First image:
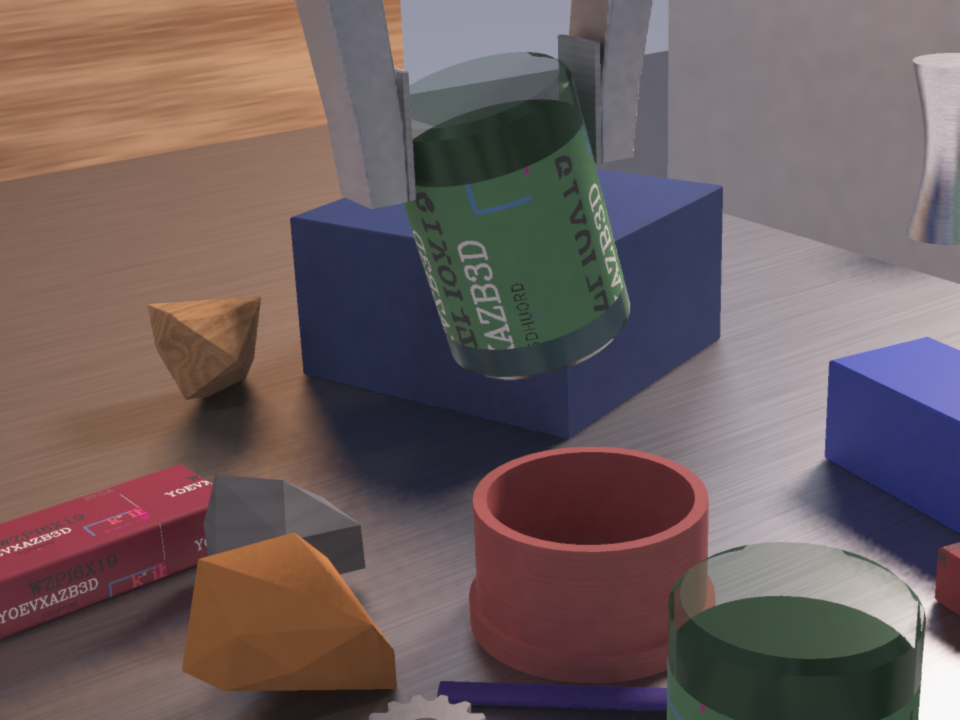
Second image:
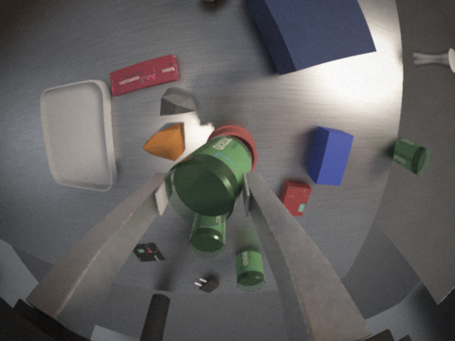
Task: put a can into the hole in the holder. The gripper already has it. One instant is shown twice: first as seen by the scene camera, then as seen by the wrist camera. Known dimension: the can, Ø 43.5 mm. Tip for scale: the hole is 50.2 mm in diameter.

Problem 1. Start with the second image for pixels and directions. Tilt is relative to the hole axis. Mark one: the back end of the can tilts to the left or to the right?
left
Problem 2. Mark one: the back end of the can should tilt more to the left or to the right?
right
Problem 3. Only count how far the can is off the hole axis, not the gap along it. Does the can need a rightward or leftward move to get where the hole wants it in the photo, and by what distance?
Rightward, 4 mm
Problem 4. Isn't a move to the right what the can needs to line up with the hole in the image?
Yes
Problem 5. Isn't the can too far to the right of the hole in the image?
No
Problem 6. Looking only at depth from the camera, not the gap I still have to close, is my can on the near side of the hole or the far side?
It's on the near side.
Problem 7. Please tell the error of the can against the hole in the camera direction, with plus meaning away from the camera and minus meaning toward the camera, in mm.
-13 mm
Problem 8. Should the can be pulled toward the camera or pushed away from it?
pushed
